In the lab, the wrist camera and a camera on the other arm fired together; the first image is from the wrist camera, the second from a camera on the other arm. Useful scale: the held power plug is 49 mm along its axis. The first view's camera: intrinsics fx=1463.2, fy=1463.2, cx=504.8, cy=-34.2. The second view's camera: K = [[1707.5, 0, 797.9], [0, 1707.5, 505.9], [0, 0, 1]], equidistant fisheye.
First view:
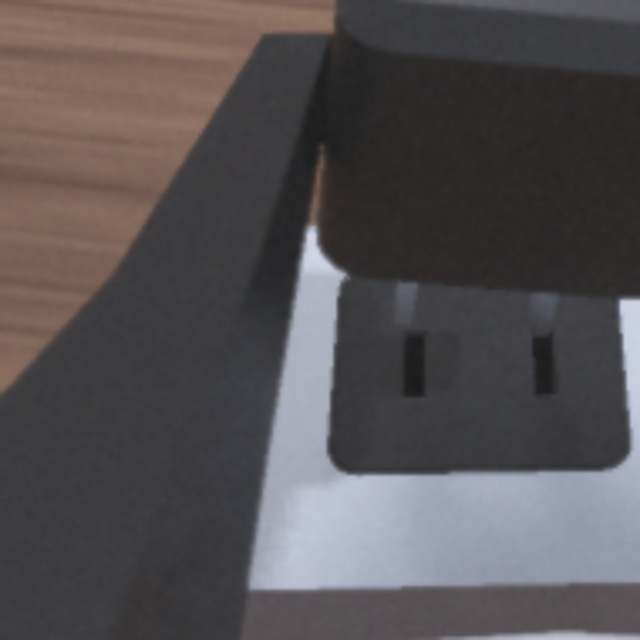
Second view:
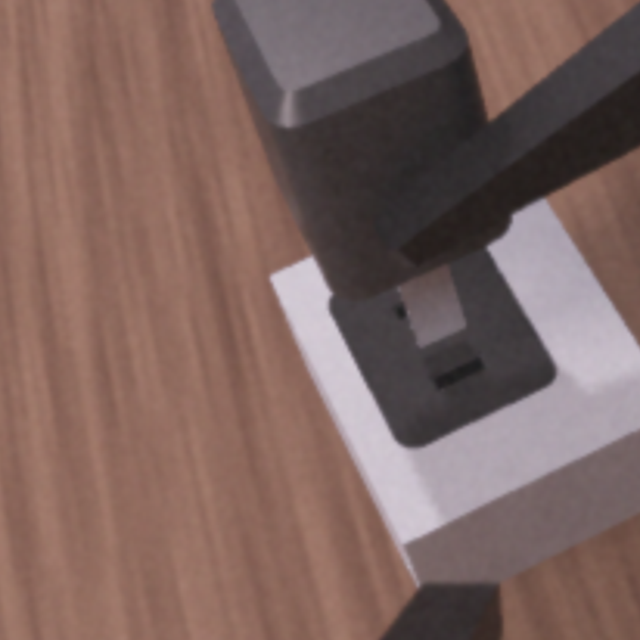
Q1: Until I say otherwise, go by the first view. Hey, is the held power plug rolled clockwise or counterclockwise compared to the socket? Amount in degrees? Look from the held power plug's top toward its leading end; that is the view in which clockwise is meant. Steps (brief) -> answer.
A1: Across its leading end, its midline runs from (395, 298) to (545, 310)
Matched to the socket, that would run from (395, 299) to (545, 308)
So it's rolled about 1° clockwise
=> 1° clockwise

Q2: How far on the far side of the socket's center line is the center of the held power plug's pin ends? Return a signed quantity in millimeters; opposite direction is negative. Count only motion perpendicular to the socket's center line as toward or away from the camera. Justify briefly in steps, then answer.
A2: The first view: leading end at (470, 304), socket at (478, 362)
The second view: leading end at (424, 303), socket at (439, 336)
Let g be the gap along the axis, d the offset away from the first view's camera, and s the offset to the right in the first view
s ≈ -0.6 mm
In the first view it looks 5.3 mm out along the axis: 0.51 g + 0.86 d = 5.3
In the second view it looks 4.6 mm out along the axis: 0.58 g - 0.17 d + 0.8 s = 4.6
Solving: g = 9.0 mm, d = 0.8 mm
=> 0.8

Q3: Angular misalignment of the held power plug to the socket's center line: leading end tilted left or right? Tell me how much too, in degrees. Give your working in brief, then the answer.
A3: Leading end at (470, 304)
30 mm back along its center line: (517, 96)
If it were straight, that would be at (464, 94)
The difference has a component of 52.3 px right
At about 12.47 px/mm, that's 52.3 / 12.47 = 4.2 mm
Its top leans asin(4.2 / 30) = 8° that way, so its leading end points left
=> 8° left
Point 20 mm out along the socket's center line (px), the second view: (413, 244)
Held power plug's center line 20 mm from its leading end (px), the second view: (388, 190)
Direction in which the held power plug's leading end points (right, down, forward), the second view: [0.05, 0.57, 0.82]
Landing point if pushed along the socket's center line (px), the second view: (435, 342)
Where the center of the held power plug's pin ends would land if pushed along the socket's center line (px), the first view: (472, 355)

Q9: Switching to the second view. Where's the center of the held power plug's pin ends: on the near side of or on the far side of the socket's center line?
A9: Near side

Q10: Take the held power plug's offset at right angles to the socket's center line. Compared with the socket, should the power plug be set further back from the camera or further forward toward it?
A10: Further back
